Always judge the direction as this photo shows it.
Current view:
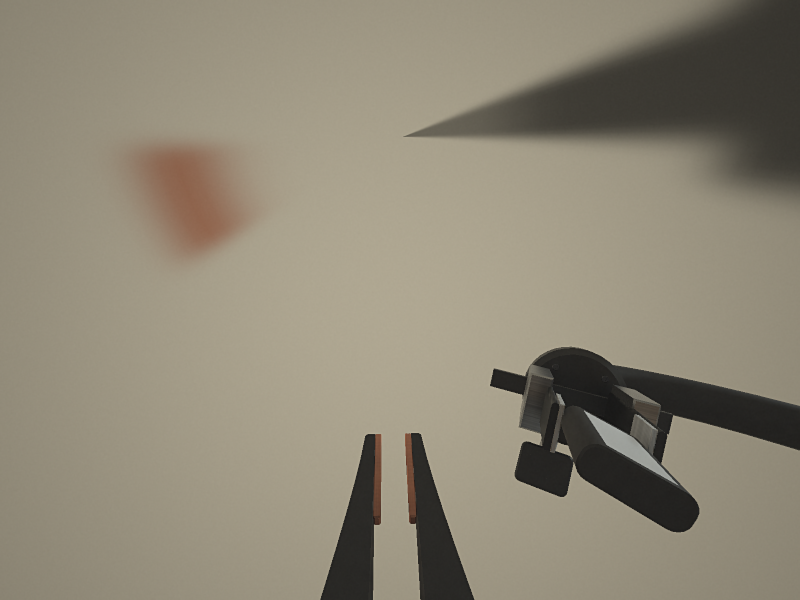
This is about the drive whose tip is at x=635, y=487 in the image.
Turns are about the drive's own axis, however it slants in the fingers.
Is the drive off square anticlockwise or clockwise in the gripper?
clockwise
